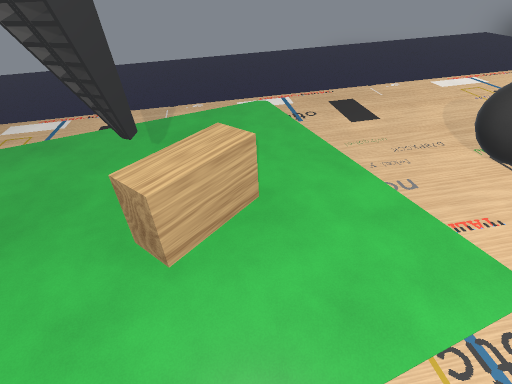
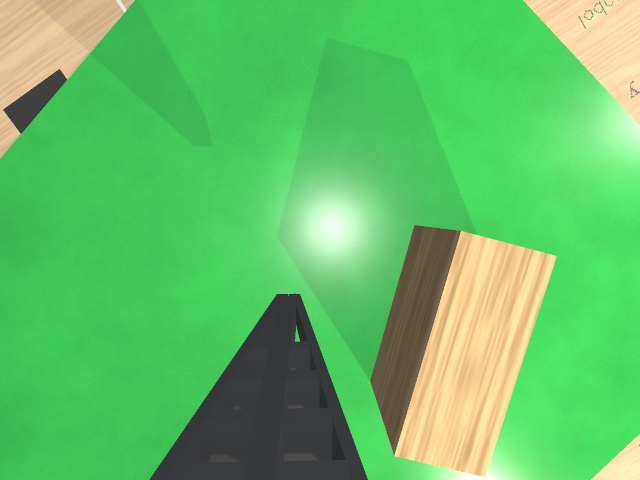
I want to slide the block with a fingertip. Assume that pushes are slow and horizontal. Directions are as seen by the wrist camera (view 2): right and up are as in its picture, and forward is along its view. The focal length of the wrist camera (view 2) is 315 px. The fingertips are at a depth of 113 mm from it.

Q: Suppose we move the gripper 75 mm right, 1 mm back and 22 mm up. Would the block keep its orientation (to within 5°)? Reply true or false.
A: false

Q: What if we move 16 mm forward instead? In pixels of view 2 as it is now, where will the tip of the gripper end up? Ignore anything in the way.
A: (292, 296)

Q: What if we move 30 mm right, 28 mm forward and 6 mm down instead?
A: (360, 305)

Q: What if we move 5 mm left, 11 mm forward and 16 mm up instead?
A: (278, 256)
